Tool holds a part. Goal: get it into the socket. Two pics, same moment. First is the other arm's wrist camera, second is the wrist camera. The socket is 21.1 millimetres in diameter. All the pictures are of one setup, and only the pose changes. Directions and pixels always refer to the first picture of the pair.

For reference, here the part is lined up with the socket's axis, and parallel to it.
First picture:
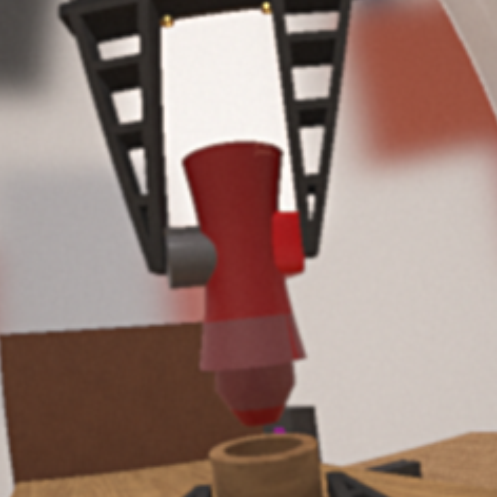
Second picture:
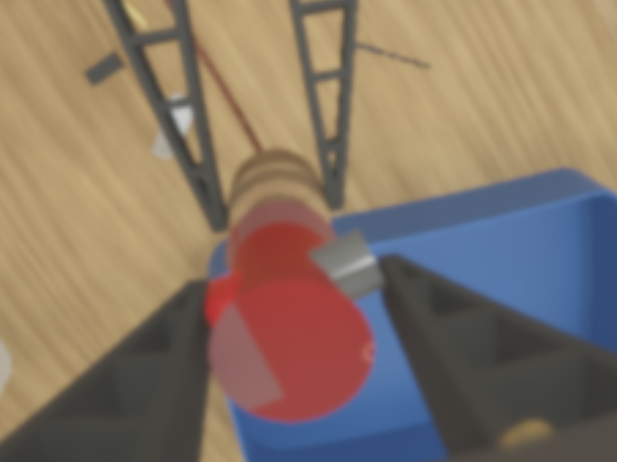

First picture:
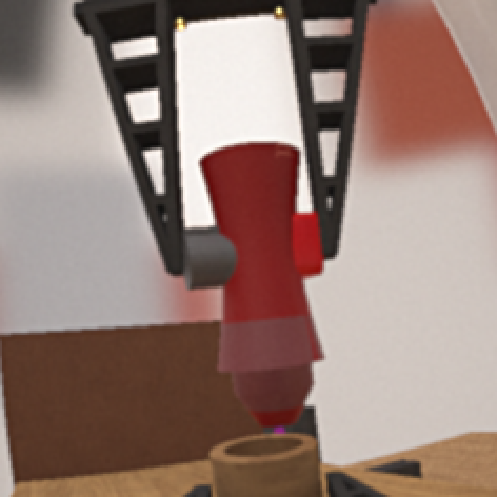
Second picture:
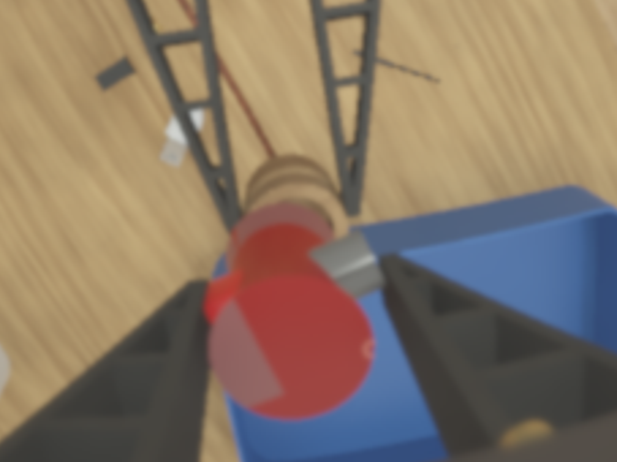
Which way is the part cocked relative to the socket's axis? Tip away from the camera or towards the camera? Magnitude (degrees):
0 deg
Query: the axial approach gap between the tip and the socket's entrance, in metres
0.006

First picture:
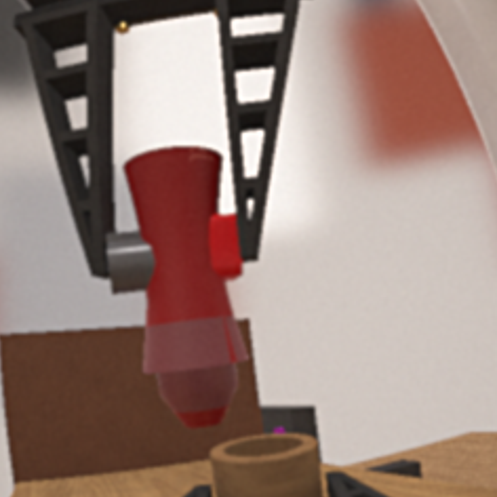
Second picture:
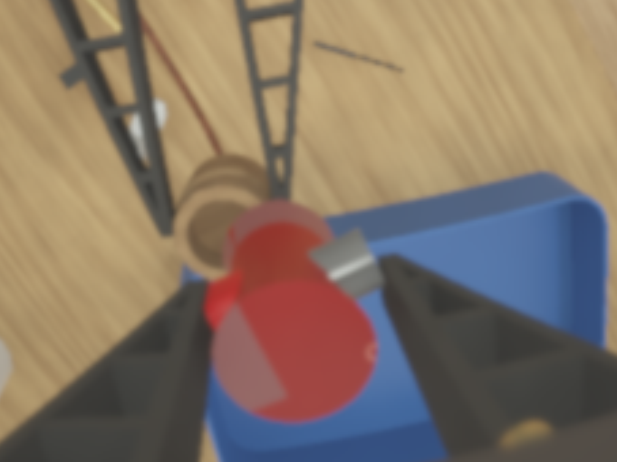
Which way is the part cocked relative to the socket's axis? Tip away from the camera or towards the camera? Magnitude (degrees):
1 deg towards
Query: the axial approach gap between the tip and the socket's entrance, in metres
0.007

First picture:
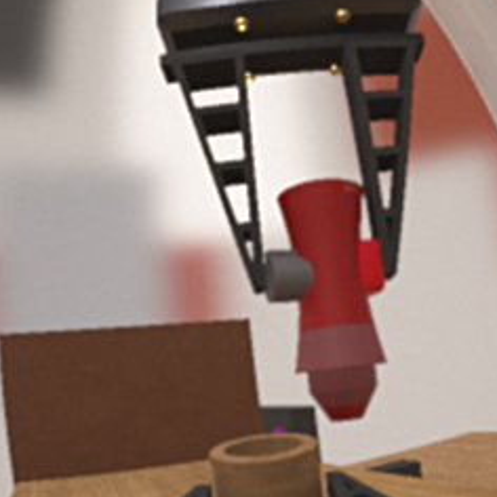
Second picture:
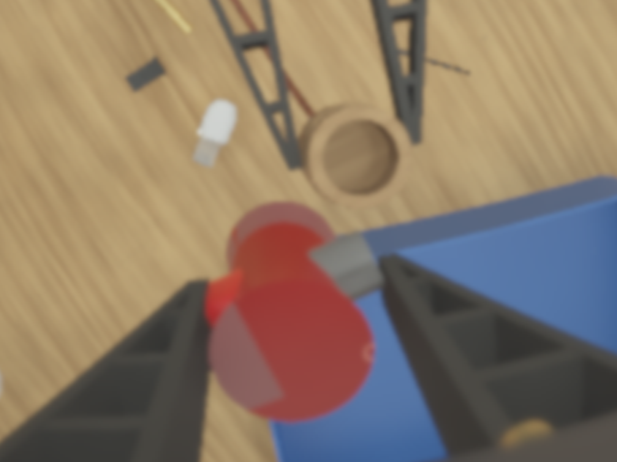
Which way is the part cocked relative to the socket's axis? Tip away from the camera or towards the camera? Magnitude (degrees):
7 deg towards
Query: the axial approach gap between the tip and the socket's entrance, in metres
0.001

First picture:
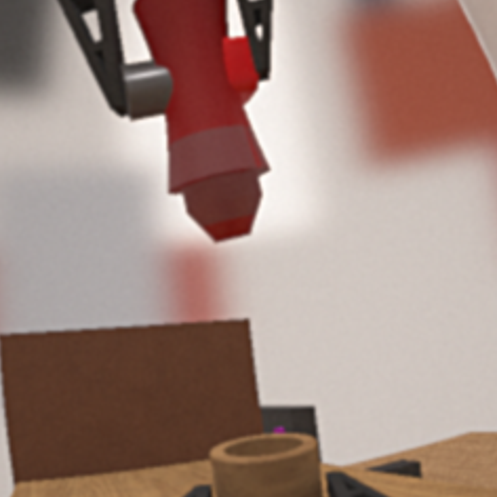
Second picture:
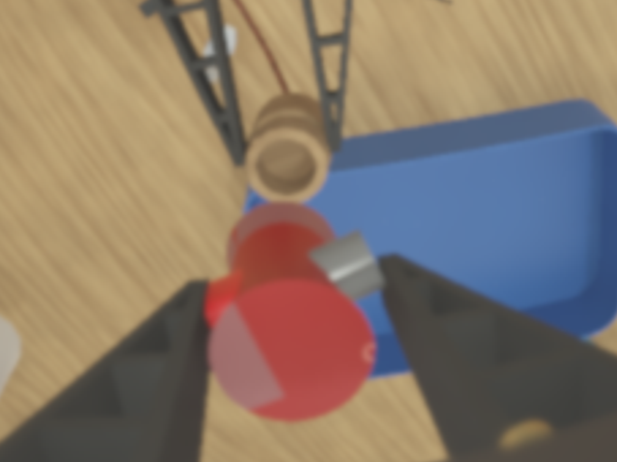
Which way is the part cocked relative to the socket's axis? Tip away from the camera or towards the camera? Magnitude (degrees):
8 deg away
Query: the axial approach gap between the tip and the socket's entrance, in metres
0.055
